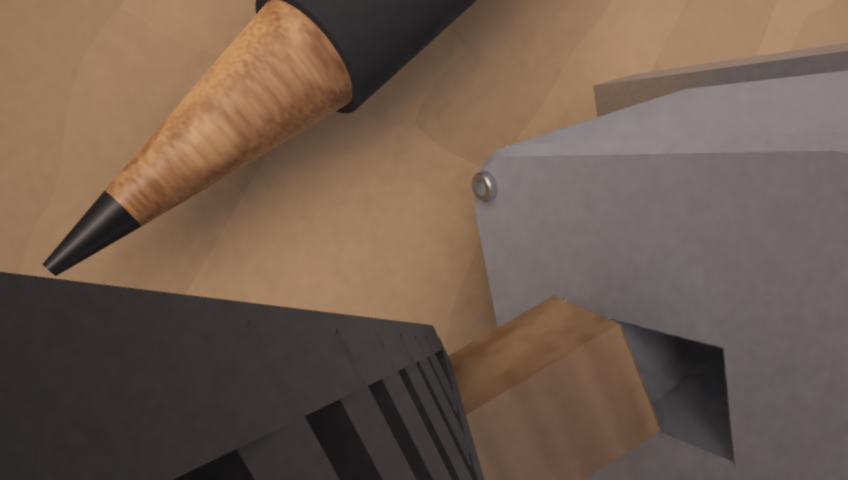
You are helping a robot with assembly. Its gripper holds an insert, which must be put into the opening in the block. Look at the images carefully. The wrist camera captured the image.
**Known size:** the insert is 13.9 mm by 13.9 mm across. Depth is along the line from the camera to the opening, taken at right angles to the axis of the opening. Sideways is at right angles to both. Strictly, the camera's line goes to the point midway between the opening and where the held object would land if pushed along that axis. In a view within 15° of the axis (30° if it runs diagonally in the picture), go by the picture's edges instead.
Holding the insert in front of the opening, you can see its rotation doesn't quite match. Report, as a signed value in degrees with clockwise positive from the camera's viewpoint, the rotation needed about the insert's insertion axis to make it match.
+5 degrees

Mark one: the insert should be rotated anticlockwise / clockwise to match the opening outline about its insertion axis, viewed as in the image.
clockwise

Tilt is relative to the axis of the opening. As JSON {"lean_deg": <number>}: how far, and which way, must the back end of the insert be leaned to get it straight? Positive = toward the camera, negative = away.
{"lean_deg": 19}

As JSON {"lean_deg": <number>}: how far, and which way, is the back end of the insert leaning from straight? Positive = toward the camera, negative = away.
{"lean_deg": -19}

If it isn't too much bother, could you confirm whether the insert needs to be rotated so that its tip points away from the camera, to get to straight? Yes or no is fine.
Yes

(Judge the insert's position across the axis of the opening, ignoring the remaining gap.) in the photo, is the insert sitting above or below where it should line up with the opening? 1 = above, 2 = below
1

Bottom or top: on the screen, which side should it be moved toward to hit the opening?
bottom

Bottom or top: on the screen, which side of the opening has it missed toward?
top
